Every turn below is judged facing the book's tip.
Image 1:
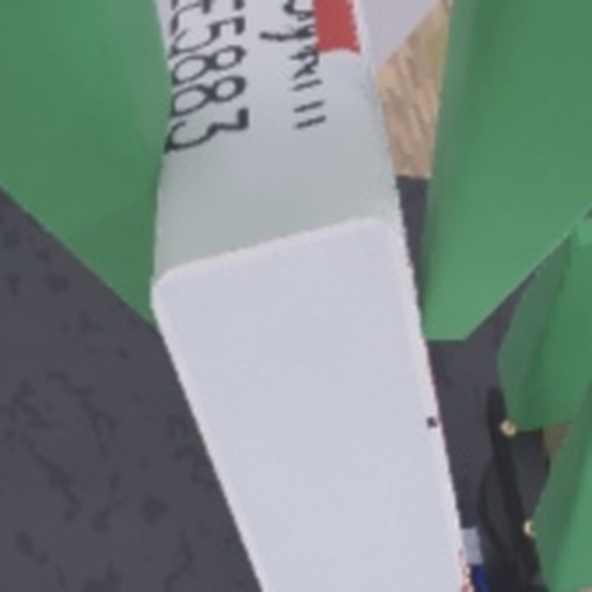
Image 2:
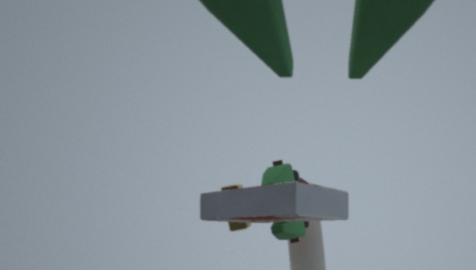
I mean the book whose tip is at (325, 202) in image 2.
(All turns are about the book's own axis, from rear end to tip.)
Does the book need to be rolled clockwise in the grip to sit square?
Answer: No
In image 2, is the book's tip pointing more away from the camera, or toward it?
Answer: Toward
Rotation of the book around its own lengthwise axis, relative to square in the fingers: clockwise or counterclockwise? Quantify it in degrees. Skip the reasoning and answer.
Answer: Clockwise, 14°
